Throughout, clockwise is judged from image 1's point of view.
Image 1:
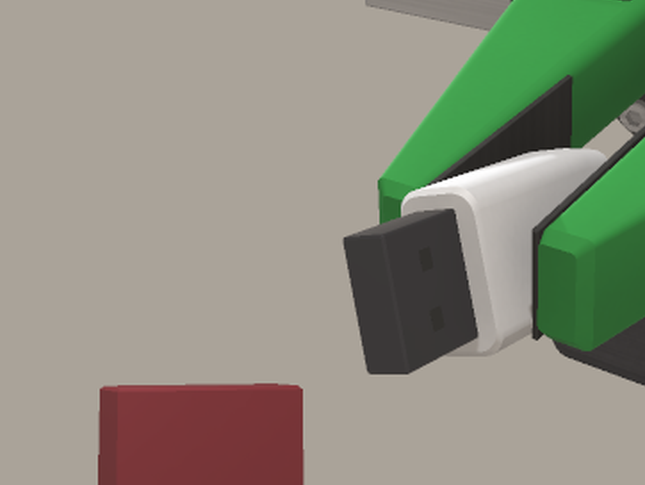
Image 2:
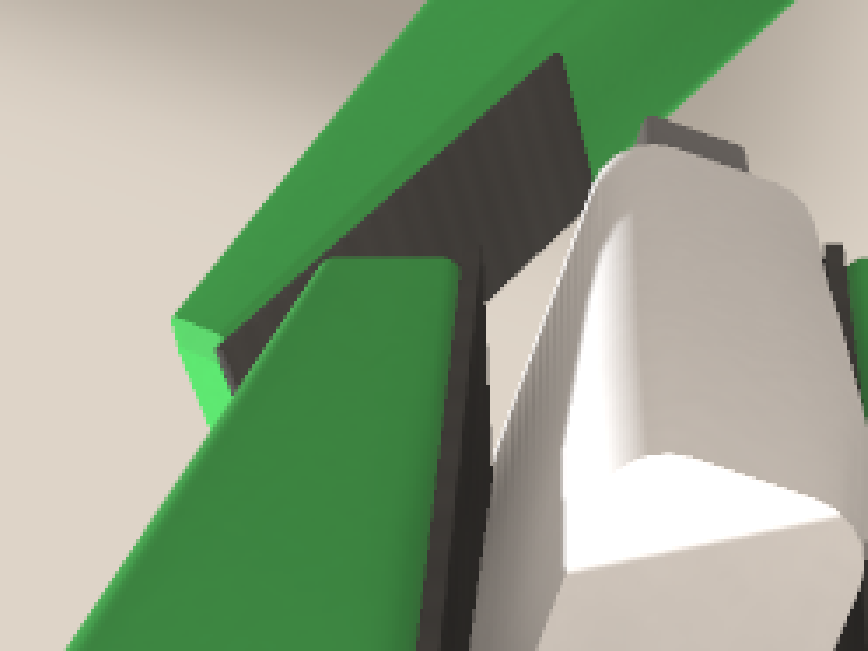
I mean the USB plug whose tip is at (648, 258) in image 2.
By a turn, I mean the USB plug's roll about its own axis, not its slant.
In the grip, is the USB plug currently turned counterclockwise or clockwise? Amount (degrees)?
Counterclockwise, 20°
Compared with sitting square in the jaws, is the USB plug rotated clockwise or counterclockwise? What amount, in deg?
Counterclockwise, 20°
